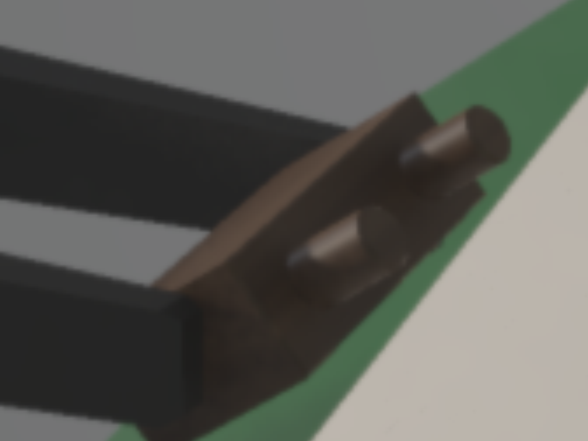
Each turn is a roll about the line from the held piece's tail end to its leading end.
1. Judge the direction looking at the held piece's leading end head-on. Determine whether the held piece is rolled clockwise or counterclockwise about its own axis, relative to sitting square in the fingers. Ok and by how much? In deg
7.5° counterclockwise
